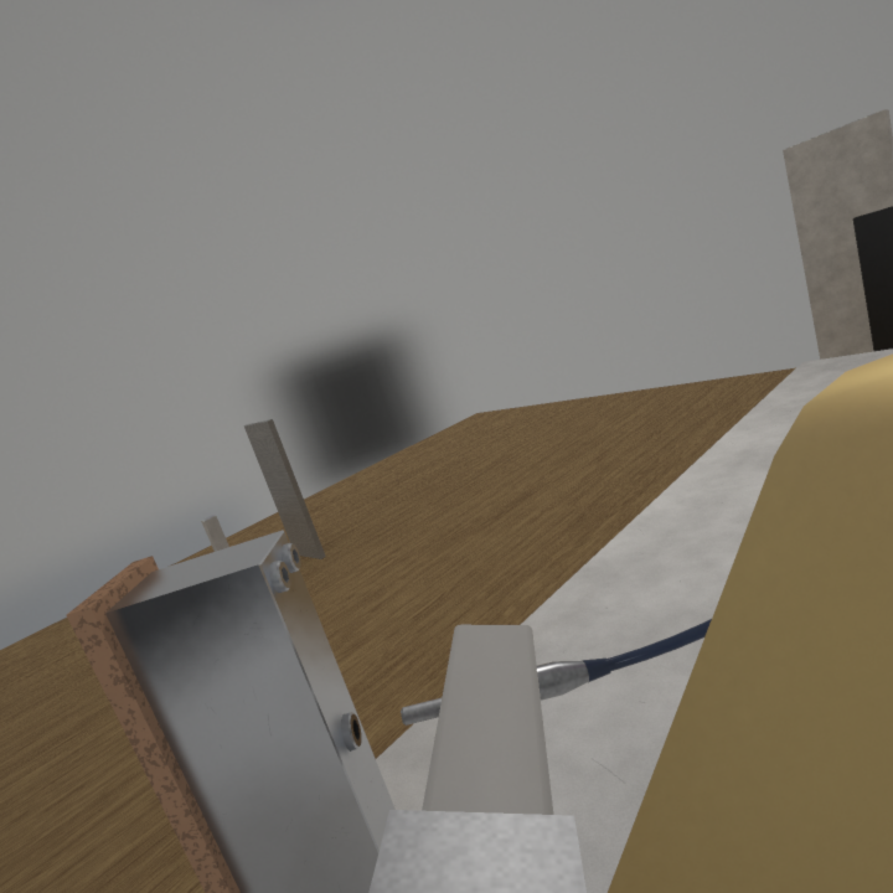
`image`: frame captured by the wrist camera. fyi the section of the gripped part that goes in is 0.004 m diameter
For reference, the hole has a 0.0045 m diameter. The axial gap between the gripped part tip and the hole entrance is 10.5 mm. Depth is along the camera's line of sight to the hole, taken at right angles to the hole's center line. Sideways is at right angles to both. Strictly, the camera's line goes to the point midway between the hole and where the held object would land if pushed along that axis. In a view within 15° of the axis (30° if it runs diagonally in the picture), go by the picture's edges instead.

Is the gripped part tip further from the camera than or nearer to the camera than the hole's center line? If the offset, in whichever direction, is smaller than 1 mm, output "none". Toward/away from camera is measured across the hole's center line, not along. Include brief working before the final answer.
Leading end at (401, 717), hole at (356, 729)
Gap along the axis ≈ 10.5 mm
Pushed straight in, it lands at (360, 729)
Its miss has a component of 4.0 px further from the camera
Scale that way ≈ 1.25 px/mm
Offset = 4.0 / 1.25 = 3.2 mm
Final answer: further
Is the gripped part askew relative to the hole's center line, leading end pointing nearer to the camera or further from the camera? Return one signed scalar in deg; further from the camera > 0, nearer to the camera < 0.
-10
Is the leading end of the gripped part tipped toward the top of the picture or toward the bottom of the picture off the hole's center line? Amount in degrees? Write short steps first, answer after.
Leading end at (401, 717)
30 mm back along its center line: (522, 687)
If it were straight, that would be at (521, 679)
The difference has a component of 7.1 px toward the bottom of the picture
At about 4.52 px/mm, that's 7.1 / 4.52 = 1.6 mm
Its rear end leans asin(1.6 / 30) = 3° that way, so its leading end points toward the top of the picture
Final answer: up, 3°
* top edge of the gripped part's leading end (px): (400, 710)
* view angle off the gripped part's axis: 88°
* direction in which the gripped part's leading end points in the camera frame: [-0.97, 0.19, -0.12]
